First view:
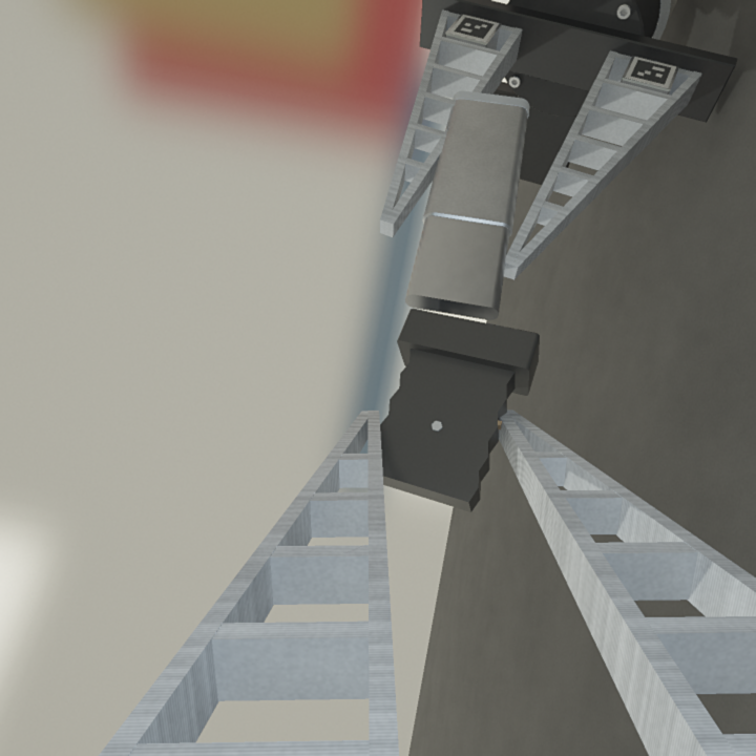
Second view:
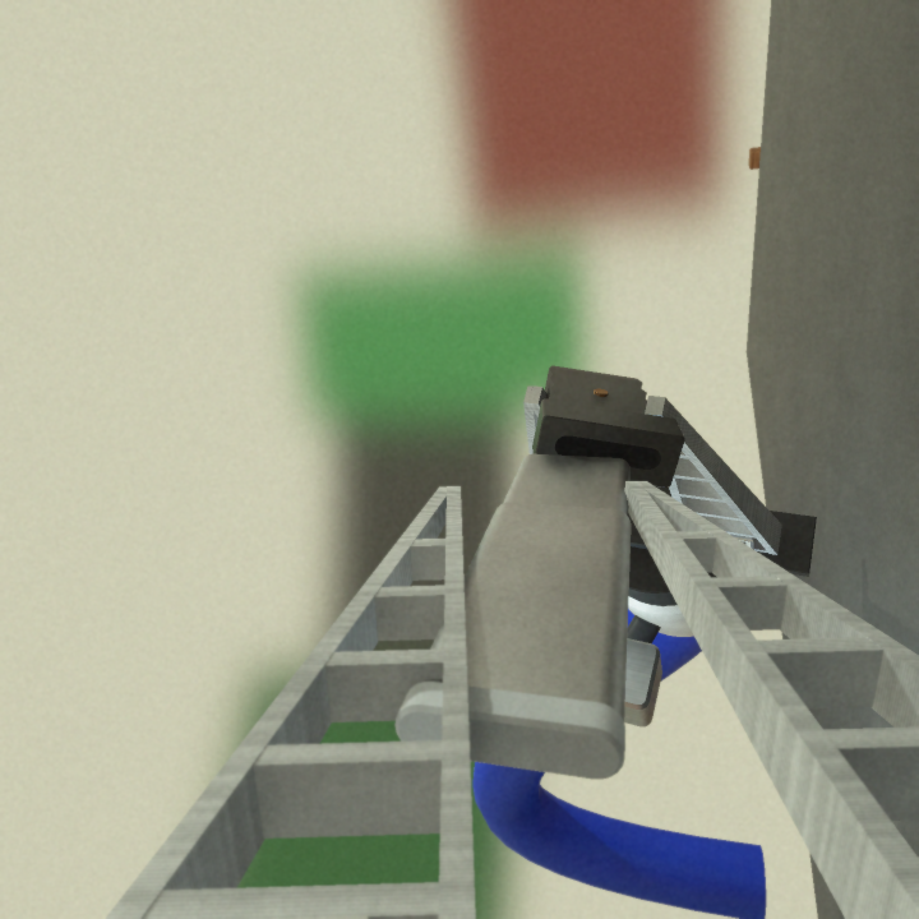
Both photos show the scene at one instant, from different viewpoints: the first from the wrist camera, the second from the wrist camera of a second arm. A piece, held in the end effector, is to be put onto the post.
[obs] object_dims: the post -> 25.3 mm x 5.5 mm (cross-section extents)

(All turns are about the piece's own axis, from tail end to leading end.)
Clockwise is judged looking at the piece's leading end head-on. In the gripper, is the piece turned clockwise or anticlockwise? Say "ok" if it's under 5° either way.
clockwise

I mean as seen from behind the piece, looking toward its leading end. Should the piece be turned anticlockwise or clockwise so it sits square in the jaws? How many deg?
clockwise, 13°

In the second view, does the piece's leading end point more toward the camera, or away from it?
toward
